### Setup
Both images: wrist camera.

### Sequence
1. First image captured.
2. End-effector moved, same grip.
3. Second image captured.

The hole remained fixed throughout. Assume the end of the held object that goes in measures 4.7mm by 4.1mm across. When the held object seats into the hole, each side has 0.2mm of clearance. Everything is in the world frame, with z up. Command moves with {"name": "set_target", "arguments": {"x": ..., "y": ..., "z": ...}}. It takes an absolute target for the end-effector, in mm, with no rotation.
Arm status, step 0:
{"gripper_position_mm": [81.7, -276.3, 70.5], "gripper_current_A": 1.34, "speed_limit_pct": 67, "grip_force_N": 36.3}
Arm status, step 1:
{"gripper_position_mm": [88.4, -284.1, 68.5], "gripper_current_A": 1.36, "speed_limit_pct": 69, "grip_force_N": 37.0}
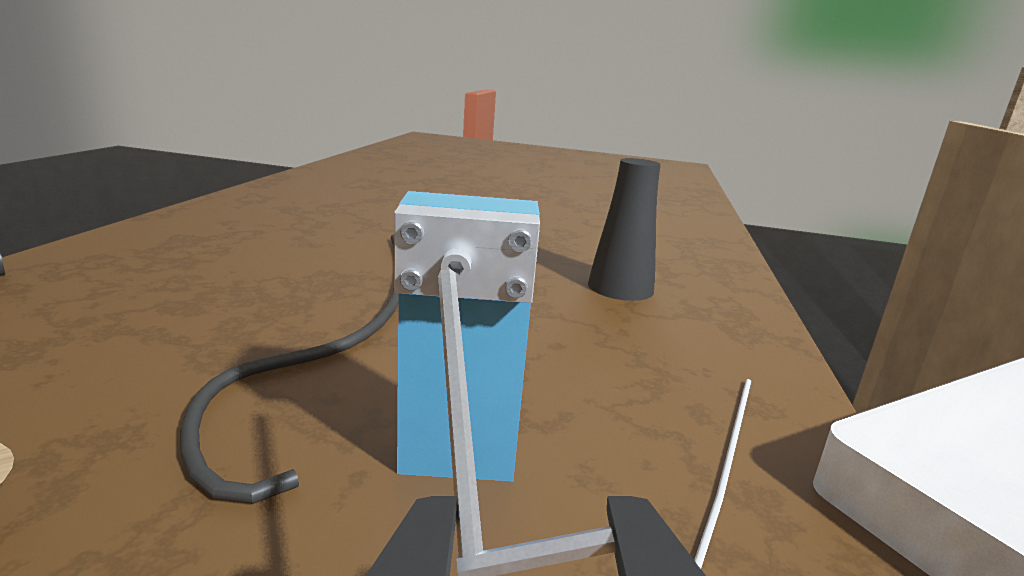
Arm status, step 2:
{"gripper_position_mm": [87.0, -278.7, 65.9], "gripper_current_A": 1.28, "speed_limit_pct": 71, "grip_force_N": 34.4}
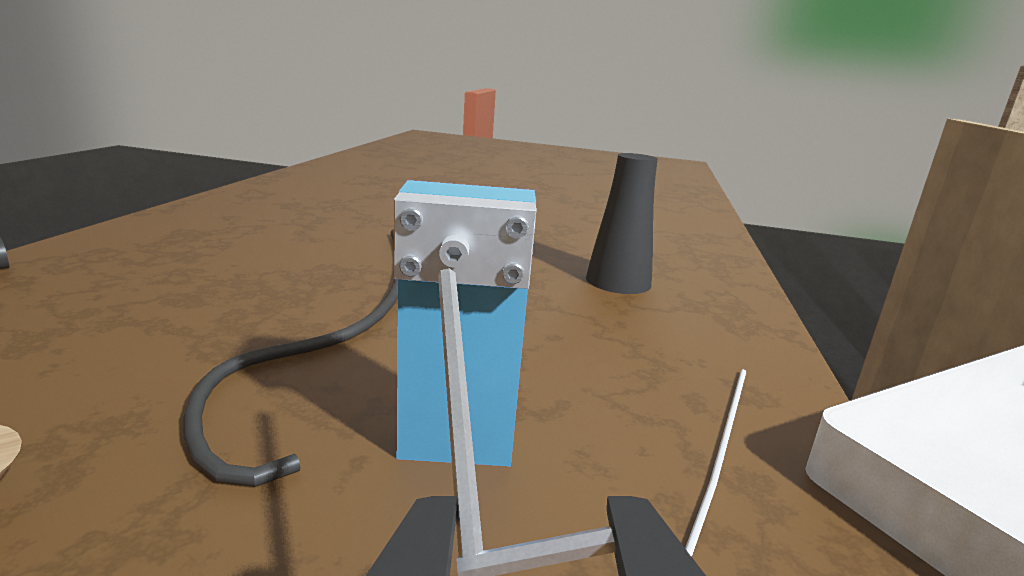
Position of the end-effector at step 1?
[88.4, -284.1, 68.5]
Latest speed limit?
71%
